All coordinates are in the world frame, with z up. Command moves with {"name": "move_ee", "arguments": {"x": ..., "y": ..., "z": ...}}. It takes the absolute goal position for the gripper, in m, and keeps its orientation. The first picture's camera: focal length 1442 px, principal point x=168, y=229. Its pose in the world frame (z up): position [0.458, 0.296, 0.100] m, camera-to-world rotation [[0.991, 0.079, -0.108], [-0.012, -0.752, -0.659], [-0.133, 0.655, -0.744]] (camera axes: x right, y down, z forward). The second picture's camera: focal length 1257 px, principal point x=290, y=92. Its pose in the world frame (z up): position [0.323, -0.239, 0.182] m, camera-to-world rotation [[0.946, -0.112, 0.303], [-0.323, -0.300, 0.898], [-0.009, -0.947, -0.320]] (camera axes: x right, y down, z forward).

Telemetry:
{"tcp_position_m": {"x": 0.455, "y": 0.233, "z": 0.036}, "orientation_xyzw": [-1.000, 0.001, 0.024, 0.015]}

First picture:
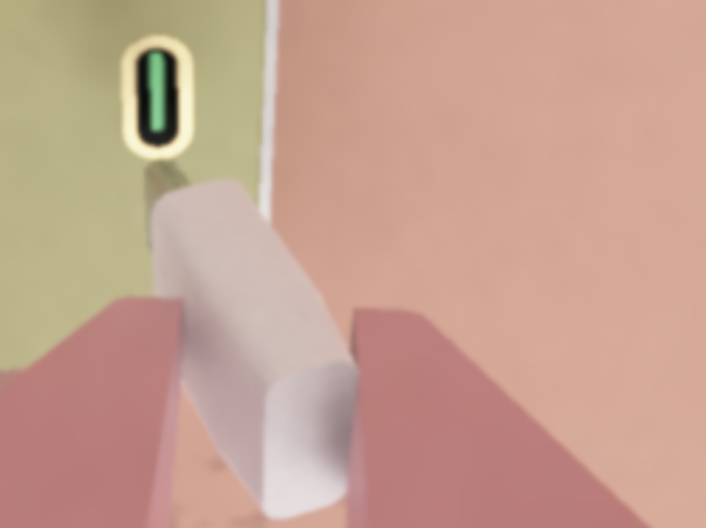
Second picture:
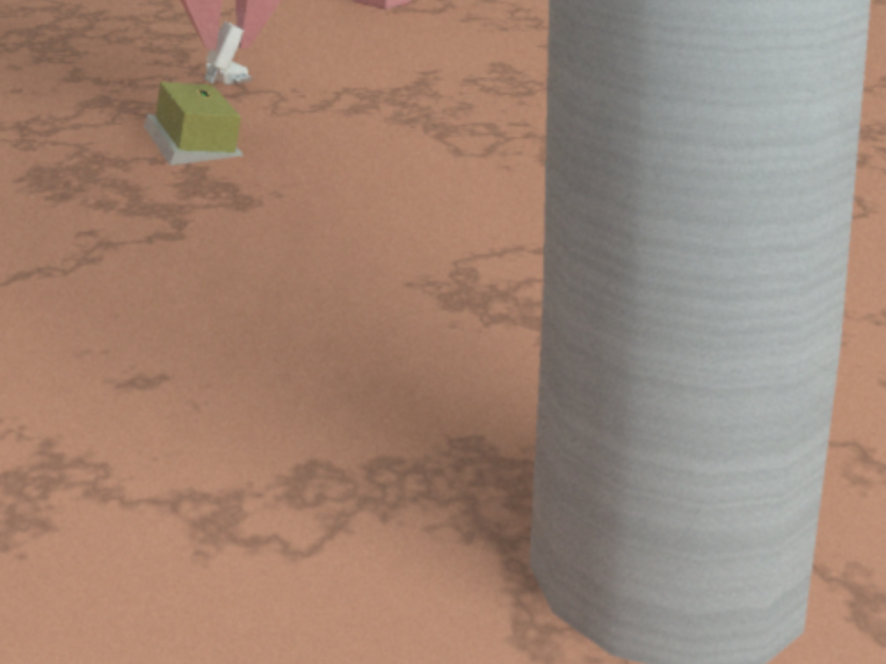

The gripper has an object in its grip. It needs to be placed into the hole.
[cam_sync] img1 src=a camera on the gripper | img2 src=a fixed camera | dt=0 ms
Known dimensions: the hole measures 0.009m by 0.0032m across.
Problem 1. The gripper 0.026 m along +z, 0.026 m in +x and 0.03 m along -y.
{"name": "move_ee", "arguments": {"x": 0.481, "y": 0.203, "z": 0.062}}
